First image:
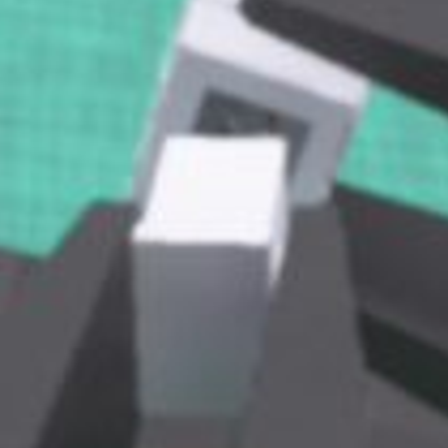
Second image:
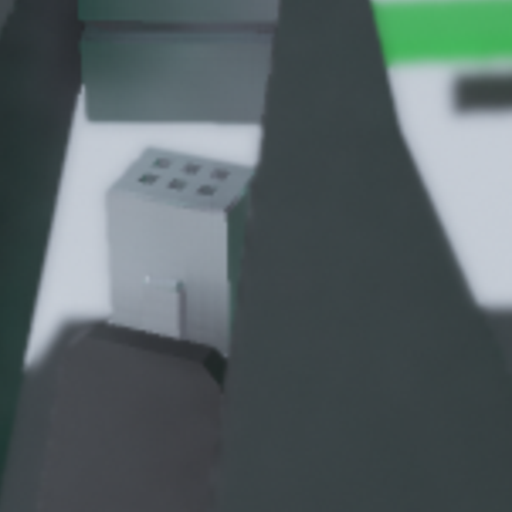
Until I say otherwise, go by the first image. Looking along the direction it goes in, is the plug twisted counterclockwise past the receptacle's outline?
Yes.
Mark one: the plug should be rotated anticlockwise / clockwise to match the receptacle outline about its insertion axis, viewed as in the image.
clockwise
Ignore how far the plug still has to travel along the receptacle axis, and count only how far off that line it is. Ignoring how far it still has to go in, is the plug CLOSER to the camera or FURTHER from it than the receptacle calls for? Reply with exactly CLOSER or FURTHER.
CLOSER
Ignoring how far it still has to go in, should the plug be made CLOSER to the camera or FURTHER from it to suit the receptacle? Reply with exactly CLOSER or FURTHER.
FURTHER
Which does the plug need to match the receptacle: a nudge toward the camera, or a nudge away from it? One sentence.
It needs a nudge away from the camera.
